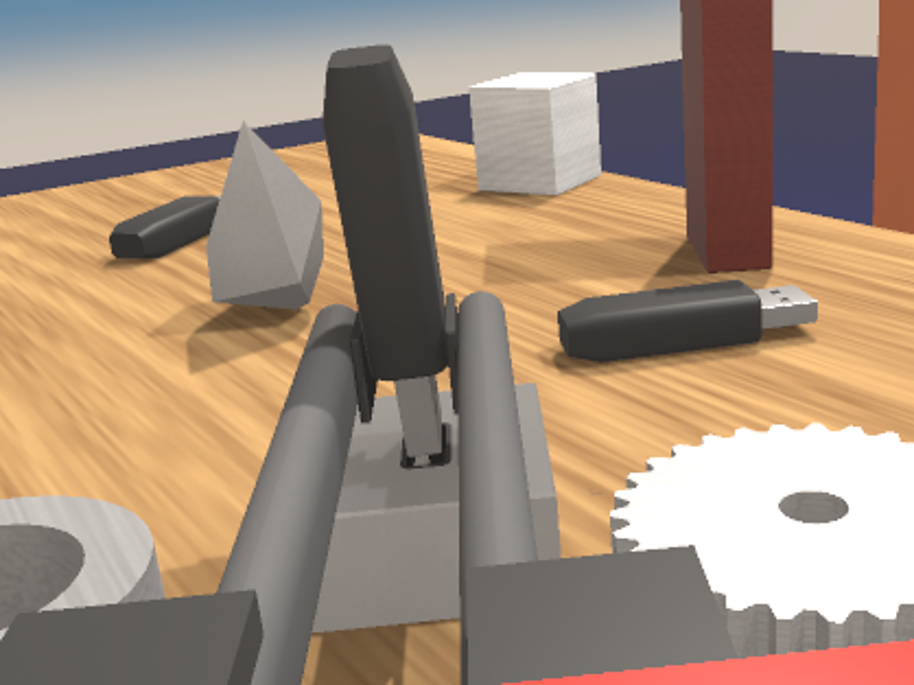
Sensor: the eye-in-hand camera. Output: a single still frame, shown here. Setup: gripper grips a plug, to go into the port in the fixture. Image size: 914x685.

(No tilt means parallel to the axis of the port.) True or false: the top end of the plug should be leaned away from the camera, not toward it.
True

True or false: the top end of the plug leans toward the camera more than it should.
True

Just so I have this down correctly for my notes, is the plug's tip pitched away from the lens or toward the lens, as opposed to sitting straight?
Away

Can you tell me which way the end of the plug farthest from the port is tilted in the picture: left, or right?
Left

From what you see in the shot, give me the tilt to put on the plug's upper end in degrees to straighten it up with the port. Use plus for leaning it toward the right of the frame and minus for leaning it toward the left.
3°

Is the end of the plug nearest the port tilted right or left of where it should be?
right
